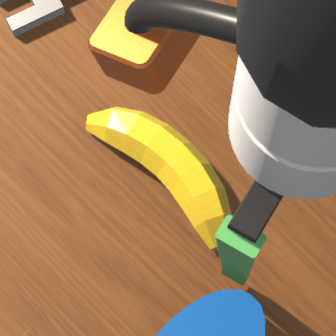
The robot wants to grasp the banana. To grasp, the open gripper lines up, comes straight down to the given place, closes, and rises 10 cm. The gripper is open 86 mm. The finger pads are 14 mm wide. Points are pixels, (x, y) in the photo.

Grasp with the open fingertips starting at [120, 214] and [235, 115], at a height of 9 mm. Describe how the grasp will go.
It's held firmly, and lifts cleanly.
